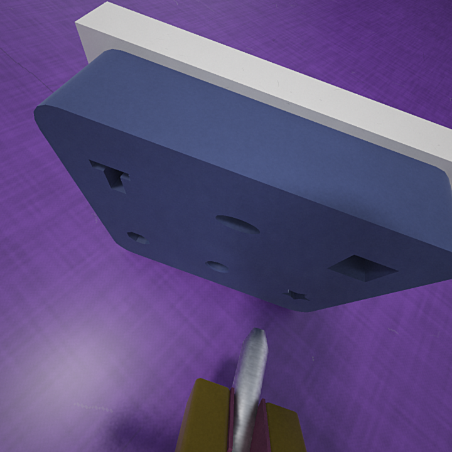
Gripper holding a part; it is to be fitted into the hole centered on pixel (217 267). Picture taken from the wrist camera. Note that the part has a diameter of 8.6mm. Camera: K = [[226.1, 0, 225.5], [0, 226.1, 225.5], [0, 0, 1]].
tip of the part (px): (259, 329)
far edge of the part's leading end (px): (258, 330)
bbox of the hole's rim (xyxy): [206, 261, 228, 272]
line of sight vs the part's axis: 82 degrees
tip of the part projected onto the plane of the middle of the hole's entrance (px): (269, 282)
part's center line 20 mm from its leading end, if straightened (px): (244, 399)
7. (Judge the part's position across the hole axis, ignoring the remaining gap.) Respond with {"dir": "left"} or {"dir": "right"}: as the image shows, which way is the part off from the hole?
{"dir": "right"}
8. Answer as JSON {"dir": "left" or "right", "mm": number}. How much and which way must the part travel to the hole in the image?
{"dir": "left", "mm": 20.6}
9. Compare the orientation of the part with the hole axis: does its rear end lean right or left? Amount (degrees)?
0 degrees
